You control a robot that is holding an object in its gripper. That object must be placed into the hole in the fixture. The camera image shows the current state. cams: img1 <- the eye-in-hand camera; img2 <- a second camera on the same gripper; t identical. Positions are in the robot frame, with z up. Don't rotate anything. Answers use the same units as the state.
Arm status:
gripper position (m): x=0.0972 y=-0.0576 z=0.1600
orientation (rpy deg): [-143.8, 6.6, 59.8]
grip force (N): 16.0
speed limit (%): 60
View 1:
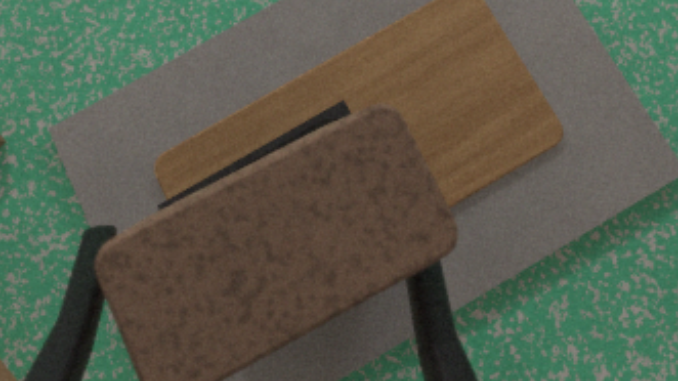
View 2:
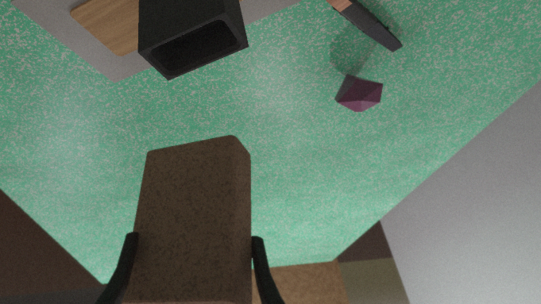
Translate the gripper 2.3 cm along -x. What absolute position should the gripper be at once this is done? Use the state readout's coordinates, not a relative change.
x=0.0742 y=-0.0576 z=0.1600
